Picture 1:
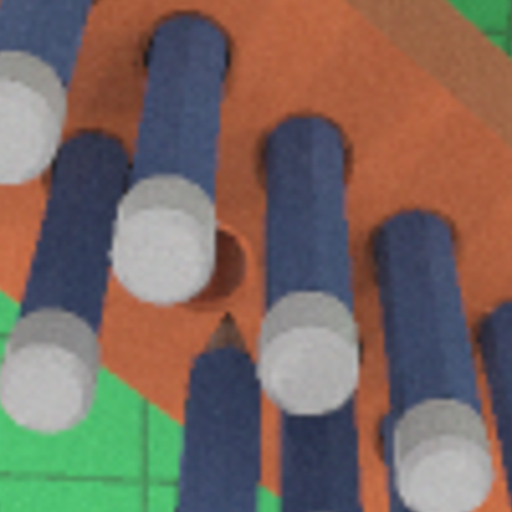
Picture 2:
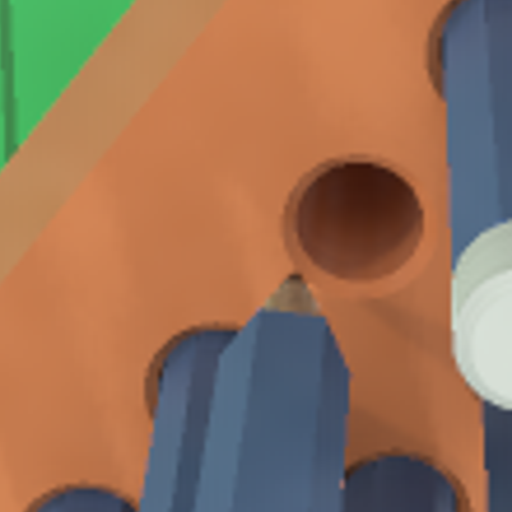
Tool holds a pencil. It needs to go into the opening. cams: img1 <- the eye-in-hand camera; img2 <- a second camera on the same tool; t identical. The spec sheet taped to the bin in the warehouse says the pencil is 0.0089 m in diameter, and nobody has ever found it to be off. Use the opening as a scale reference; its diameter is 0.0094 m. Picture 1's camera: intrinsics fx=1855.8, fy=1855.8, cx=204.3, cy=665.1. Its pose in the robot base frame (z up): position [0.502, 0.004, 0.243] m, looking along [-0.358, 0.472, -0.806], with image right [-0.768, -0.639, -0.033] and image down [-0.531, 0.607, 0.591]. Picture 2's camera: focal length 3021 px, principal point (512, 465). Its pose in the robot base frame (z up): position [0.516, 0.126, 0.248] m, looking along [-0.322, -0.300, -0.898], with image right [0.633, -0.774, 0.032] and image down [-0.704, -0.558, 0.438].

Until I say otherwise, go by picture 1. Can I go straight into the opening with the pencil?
No. Shift the pencil 2.9 mm to the left and 4.5 mm nearer to the camera. Then push it straight in.
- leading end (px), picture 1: (228, 316)
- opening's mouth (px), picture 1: (206, 268)
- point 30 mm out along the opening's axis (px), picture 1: (197, 389)
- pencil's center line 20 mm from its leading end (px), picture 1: (223, 400)
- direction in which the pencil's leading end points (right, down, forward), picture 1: [0.04, -0.60, 0.80]
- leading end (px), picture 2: (295, 277)
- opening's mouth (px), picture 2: (359, 227)
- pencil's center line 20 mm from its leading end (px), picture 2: (282, 390)
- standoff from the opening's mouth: 2.9 mm
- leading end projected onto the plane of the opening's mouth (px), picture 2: (297, 262)
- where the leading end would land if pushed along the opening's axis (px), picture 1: (228, 305)
